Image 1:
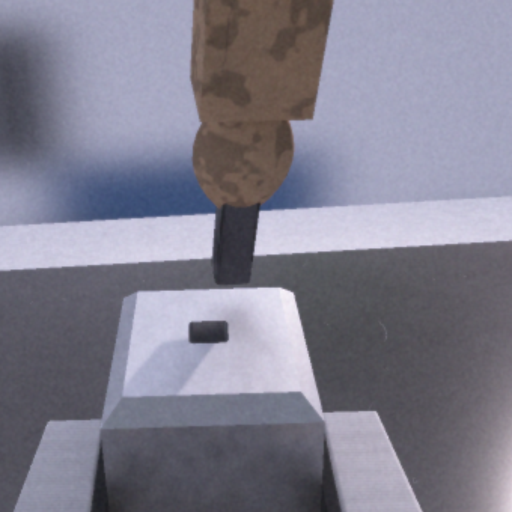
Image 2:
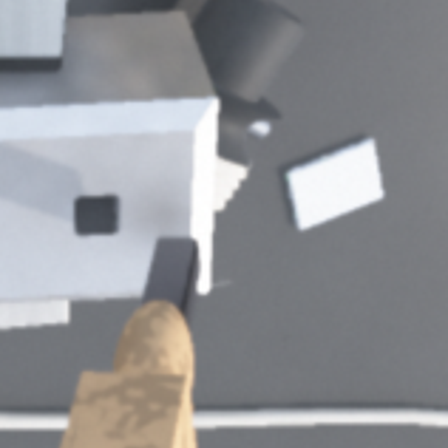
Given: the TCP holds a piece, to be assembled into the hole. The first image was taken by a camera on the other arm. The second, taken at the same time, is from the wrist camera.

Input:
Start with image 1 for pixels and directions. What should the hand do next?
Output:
Swing the piece's back end 5 degrees to the left and 15 degrees away from the viewer, pivoting on its leading end. Twist it 7 degrees clockwise, as seen from its back end. Move the piece 2.3 mm to the left and 6.6 mm toward the viewer. Then guide it straight in.
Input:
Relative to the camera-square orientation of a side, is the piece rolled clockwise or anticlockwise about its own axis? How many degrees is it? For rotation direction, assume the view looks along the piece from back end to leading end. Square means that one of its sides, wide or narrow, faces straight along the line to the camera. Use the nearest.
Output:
Anticlockwise, 13 degrees
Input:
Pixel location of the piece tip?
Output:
(230, 272)
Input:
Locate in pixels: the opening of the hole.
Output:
(208, 331)
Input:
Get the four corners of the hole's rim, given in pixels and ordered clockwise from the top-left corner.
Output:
(188, 321), (227, 320), (229, 342), (188, 343)
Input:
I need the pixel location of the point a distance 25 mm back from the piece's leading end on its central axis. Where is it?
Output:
(254, 49)
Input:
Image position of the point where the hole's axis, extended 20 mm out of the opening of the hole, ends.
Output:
(202, 132)
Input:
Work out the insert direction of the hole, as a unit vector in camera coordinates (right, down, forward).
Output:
[0.03, 0.91, 0.41]
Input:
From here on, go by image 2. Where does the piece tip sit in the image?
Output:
(179, 253)
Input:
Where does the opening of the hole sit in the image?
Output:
(96, 215)
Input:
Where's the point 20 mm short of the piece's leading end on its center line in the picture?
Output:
(142, 417)
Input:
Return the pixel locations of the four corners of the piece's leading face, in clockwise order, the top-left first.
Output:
(155, 235), (200, 235), (203, 271), (160, 271)
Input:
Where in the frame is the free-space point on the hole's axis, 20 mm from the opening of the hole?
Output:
(120, 356)
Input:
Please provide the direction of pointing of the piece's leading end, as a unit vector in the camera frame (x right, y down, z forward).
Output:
[0.22, -0.62, 0.75]
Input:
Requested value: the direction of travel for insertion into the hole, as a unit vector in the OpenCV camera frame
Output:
[-0.04, -0.57, 0.82]
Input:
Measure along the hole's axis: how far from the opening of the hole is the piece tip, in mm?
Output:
2.7 mm
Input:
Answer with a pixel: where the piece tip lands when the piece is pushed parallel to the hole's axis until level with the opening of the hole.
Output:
(175, 236)
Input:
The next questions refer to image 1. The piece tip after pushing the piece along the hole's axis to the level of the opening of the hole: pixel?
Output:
(230, 295)
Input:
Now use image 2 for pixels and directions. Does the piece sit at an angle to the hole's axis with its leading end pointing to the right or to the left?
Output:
Right
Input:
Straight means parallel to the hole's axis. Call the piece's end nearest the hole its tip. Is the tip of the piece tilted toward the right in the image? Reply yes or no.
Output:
yes
